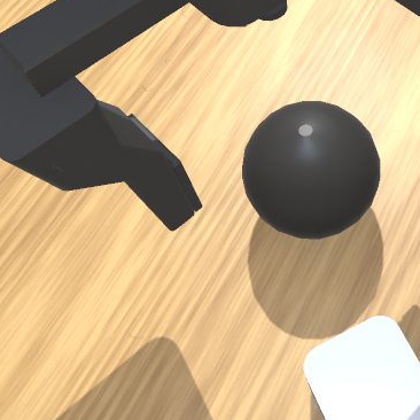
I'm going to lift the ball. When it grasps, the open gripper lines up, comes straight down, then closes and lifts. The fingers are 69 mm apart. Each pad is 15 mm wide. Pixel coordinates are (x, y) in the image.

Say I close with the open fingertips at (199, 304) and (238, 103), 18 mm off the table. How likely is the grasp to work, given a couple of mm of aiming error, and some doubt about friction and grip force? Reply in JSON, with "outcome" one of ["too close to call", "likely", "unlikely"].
{"outcome": "unlikely"}
